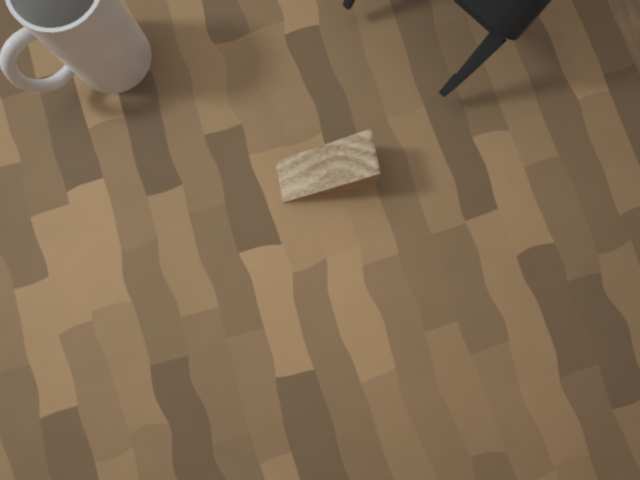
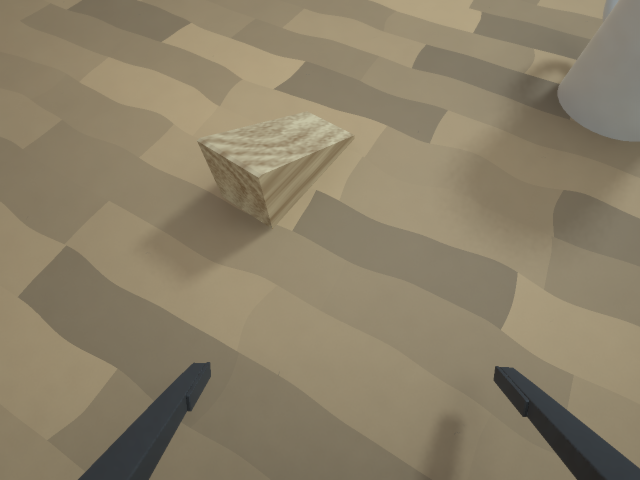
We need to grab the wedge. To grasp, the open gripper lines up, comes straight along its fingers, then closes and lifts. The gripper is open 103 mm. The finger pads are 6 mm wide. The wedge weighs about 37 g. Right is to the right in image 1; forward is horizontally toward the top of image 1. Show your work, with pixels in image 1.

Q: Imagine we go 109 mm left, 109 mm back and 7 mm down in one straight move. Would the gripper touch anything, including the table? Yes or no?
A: Path of the gripper's tip: [393, 50] to [261, 180]
Height above the table: 18 mm to 10 mm
After 78 mm, a finger hits the wedge at [371, 159].
Answer: Yes
